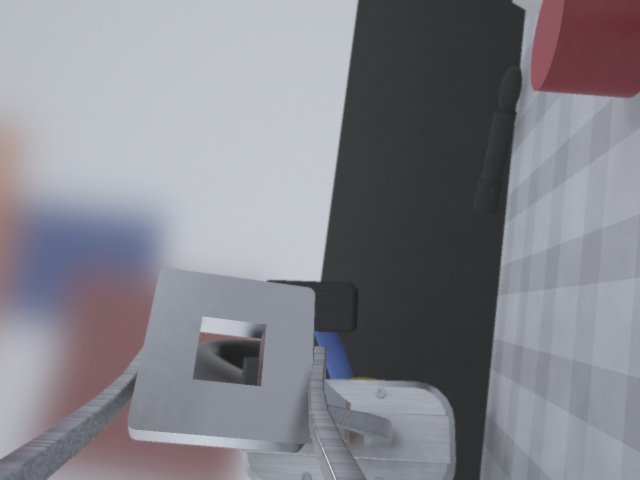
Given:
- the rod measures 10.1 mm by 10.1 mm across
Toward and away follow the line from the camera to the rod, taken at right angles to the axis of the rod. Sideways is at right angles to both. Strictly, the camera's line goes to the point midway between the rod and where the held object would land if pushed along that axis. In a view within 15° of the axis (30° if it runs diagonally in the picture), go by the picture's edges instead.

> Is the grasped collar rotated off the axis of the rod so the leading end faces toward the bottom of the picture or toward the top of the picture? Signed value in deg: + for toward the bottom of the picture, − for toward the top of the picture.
20
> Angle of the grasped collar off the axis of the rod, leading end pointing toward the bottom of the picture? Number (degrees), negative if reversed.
20
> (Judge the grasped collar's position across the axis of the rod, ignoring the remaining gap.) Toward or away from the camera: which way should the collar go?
Toward the camera
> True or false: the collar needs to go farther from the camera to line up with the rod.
False
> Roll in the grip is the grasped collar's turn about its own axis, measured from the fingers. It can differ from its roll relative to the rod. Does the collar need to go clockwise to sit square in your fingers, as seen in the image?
Yes
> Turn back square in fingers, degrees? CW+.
+2°
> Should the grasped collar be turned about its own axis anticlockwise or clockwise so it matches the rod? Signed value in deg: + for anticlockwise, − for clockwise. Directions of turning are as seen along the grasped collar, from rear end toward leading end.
-2
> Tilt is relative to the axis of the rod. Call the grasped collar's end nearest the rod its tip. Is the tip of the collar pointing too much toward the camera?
No
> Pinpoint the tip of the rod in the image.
(257, 375)
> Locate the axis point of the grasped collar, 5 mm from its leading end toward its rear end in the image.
(229, 356)
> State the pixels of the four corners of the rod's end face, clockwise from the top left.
(247, 362), (270, 363), (268, 388), (244, 387)
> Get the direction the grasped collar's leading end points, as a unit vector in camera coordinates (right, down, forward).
[-0.24, 0.54, 0.81]
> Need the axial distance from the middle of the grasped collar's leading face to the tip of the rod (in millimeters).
13 mm
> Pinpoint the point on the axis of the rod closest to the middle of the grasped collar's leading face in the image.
(241, 365)
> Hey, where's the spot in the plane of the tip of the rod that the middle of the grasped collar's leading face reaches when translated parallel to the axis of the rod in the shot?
(244, 374)
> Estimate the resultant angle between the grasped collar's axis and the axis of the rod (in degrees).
27 degrees
